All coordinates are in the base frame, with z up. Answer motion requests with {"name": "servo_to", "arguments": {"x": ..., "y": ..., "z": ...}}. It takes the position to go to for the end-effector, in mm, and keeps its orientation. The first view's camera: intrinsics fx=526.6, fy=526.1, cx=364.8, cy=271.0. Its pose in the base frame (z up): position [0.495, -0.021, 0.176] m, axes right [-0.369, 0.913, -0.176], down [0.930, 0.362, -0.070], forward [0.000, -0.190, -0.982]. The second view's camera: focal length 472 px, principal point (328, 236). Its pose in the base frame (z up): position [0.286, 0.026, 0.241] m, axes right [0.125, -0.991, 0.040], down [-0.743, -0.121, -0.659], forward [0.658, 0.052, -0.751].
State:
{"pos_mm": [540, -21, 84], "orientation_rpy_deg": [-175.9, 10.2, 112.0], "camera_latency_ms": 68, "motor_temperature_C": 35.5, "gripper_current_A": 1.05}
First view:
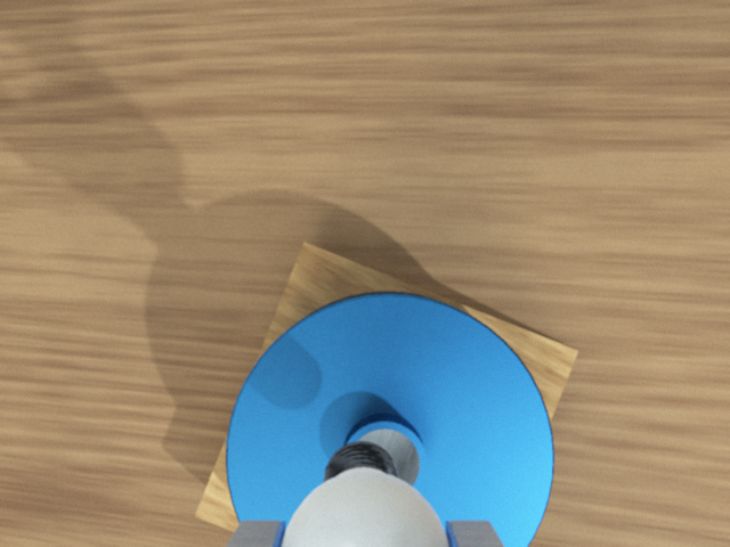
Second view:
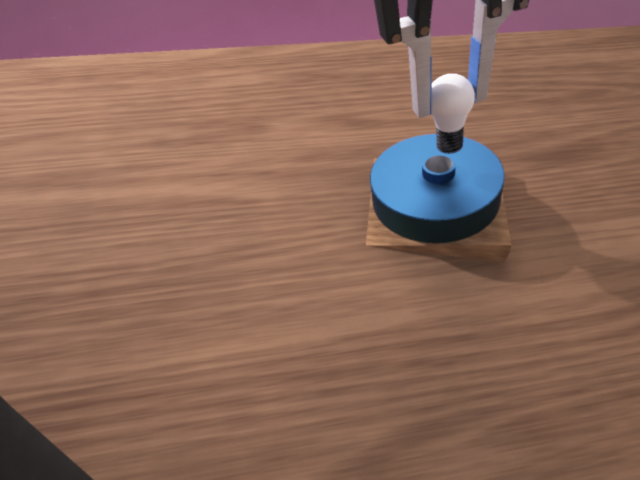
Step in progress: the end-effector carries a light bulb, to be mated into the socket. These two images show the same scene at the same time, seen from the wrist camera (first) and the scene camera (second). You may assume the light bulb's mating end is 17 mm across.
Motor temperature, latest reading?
35.5 C
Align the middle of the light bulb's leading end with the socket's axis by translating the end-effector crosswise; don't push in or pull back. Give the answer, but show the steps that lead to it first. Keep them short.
Now at [540, -21, 84]
Move by [0, 6, -1]
x: 540 + 0 = 540
y: -21 + 6 = -15
z: 84 - 1 = 83
Answer: {"name": "servo_to", "arguments": {"x": 540, "y": -15, "z": 83}}
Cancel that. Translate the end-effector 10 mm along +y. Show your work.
Now at [540, -21, 84]
Move by [0, 10, 0]
x: 540 + 0 = 540
y: -21 + 10 = -11
z: 84 + 0 = 84
Answer: {"name": "servo_to", "arguments": {"x": 540, "y": -11, "z": 84}}
